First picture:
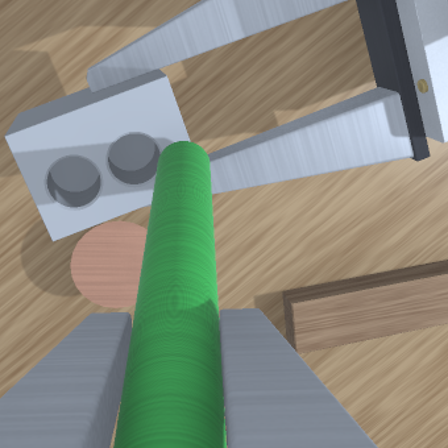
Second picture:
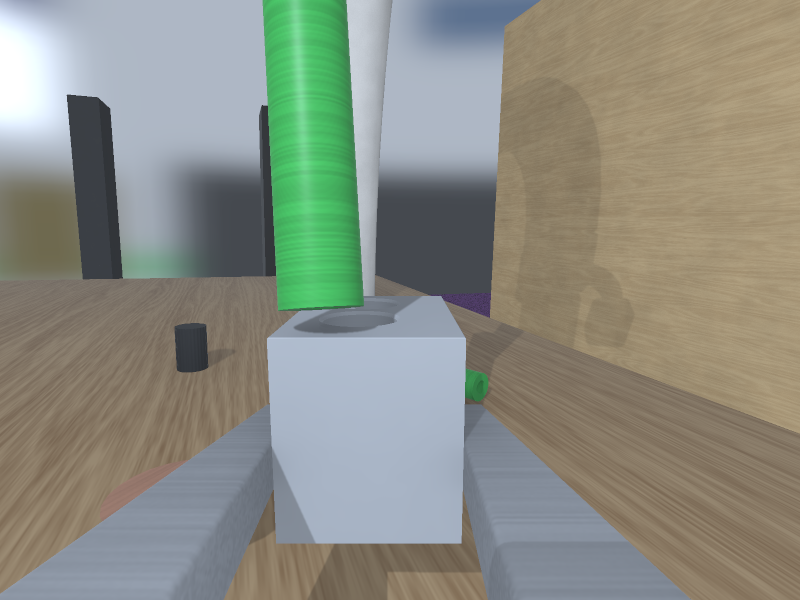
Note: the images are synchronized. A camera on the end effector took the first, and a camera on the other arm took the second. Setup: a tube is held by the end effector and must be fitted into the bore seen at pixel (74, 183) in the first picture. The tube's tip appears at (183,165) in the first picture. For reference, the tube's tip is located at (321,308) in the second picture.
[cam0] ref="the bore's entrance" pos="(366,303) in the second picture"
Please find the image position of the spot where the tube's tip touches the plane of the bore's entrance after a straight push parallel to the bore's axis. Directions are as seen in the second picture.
(322,332)

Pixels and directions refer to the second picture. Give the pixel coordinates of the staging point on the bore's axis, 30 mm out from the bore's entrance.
(365,188)

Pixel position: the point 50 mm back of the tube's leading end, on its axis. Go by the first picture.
(180,241)

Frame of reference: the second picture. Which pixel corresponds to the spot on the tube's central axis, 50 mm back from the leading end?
(308,57)

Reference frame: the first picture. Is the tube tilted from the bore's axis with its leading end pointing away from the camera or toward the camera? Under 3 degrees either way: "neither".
Toward

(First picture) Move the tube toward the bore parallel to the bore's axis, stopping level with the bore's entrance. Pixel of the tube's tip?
(181,162)

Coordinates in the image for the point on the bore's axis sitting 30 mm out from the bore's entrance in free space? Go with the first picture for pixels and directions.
(72,213)

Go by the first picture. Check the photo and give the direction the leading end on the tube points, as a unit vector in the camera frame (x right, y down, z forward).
[0.00, -0.40, 0.92]

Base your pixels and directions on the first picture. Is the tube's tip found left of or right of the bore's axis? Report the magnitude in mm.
Right, 35 mm

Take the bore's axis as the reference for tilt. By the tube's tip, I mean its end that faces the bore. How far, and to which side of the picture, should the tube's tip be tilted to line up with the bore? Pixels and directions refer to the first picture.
11° to the left

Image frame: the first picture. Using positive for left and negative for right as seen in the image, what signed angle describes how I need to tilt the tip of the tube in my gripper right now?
11°
